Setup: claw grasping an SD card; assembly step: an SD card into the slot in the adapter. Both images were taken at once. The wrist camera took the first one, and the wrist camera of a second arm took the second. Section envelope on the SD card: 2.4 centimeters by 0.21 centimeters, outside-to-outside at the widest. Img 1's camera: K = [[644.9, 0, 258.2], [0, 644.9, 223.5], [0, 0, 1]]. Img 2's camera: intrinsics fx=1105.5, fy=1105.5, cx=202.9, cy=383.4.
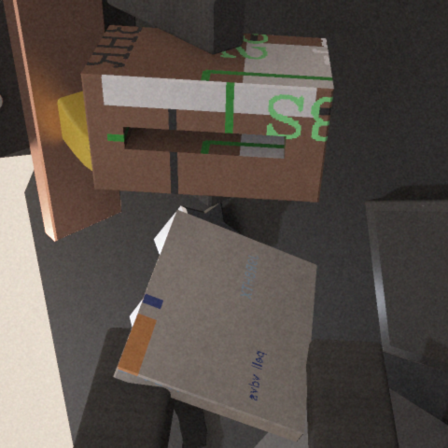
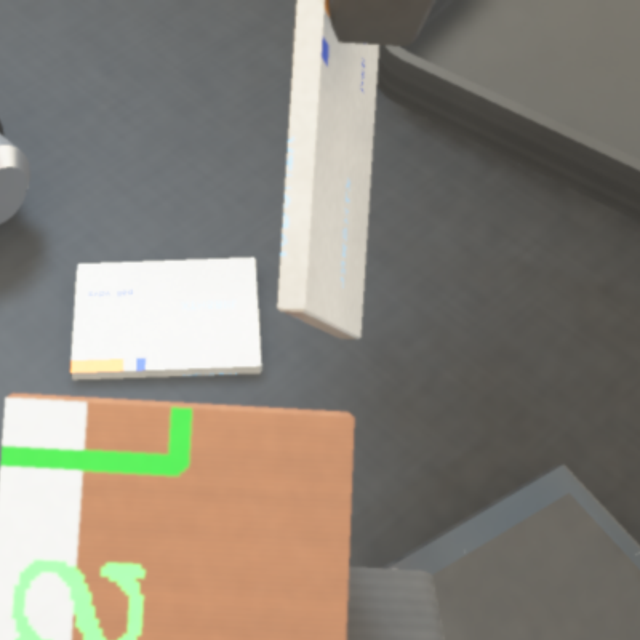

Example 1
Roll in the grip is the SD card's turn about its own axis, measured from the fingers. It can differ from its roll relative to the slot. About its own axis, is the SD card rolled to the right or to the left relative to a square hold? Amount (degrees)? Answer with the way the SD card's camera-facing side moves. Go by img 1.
Right, 19°
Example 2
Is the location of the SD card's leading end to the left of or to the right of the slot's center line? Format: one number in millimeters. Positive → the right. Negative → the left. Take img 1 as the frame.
8
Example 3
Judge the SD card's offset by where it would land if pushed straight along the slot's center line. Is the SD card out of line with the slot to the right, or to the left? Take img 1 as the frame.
right
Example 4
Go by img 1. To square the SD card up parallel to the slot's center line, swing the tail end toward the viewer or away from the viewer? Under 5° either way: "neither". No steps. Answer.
neither
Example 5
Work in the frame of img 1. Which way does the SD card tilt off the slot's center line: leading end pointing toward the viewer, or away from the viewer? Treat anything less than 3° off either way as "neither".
neither
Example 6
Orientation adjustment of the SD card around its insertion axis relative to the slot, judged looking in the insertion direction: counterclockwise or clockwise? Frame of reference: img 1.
counterclockwise
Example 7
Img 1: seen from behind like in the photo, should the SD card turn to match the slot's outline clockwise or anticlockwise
anticlockwise
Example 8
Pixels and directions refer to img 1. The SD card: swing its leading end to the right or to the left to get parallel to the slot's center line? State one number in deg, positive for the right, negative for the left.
-5
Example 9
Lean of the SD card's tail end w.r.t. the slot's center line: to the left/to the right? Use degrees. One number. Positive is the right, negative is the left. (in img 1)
-5
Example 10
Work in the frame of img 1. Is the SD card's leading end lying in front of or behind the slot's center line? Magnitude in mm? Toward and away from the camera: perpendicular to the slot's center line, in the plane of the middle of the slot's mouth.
Behind, 11 mm
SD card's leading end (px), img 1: [245, 241]
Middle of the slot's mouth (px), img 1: [204, 142]
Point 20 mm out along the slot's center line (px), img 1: [191, 216]
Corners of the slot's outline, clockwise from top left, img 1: [122, 126], [286, 136], [284, 158], [124, 149]
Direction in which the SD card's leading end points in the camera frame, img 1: [0.12, -0.60, 0.79]
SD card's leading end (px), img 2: [323, 326]
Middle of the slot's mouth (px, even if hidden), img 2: [179, 427]
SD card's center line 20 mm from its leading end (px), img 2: [338, 95]
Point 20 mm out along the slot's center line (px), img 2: [193, 177]
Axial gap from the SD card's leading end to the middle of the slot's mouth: 10 mm
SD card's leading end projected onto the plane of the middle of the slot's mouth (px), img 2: [319, 443]
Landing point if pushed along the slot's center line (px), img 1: [248, 205]
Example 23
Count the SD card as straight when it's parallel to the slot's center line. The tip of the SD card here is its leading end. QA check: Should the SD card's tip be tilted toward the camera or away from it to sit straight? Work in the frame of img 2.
The tip should be tilted 5° toward the camera.
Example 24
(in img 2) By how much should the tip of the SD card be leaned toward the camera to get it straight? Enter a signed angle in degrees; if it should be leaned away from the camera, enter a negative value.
5°
